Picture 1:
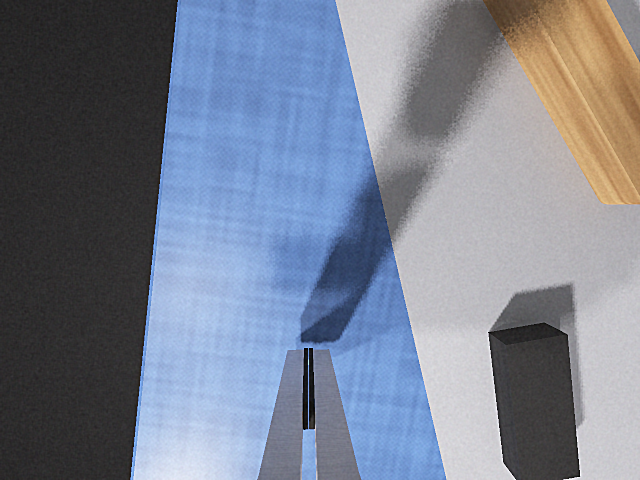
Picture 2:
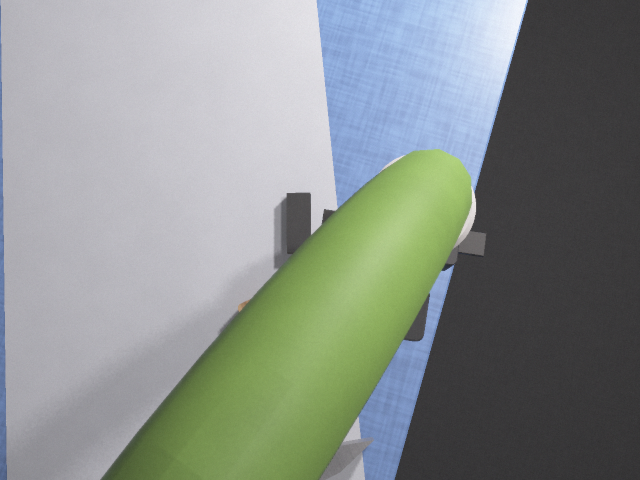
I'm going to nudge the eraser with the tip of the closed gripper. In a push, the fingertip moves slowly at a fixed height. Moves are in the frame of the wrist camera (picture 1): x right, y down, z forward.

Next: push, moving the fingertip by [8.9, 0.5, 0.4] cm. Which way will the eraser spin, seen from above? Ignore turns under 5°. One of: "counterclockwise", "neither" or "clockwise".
clockwise

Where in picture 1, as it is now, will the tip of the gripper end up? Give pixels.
[535, 367]

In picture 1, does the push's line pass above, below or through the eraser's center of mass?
Above it

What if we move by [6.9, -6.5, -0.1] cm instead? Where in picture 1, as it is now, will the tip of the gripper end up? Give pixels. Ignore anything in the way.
[489, 186]
